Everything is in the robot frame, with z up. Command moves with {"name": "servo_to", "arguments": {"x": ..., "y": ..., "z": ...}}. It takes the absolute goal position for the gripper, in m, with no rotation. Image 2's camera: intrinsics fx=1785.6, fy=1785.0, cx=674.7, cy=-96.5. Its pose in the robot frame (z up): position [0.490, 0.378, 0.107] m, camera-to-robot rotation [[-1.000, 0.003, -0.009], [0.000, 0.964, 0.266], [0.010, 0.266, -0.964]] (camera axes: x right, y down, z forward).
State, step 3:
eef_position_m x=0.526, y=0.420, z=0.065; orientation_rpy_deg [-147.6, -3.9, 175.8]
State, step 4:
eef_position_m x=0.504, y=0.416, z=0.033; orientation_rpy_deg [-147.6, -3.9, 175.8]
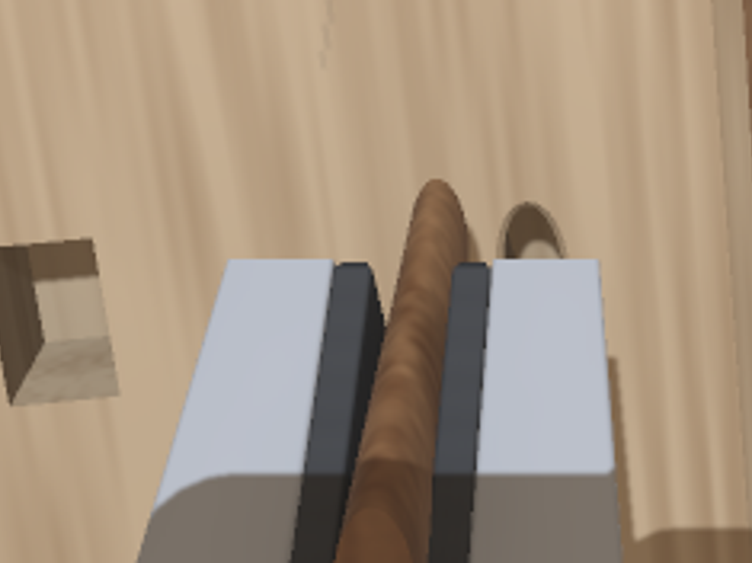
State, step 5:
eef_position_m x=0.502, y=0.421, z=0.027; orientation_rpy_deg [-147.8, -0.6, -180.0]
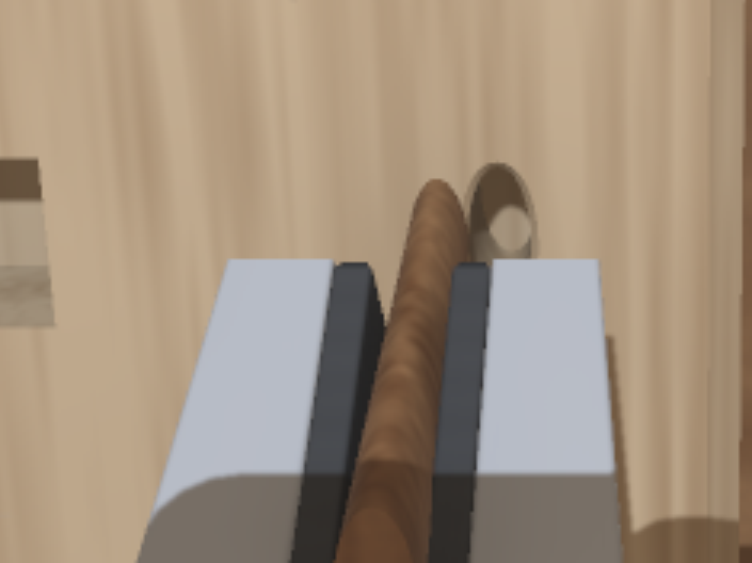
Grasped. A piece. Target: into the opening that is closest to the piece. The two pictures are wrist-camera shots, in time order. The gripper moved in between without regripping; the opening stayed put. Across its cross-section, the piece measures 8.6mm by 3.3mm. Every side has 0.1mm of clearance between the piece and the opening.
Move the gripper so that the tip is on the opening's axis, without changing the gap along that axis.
{"name": "servo_to", "arguments": {"x": 0.499, "y": 0.421, "z": 0.027}}
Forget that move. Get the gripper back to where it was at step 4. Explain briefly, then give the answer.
Now at x=0.502, y=0.421, z=0.027
Move by x=0.002, y=-0.005, z=0.006
x: 0.502 + 0.002 = 0.504
y: 0.421 - 0.005 = 0.416
z: 0.027 + 0.006 = 0.033
=> {"name": "servo_to", "arguments": {"x": 0.504, "y": 0.416, "z": 0.033}}
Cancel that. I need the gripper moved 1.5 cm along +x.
{"name": "servo_to", "arguments": {"x": 0.517, "y": 0.421, "z": 0.027}}
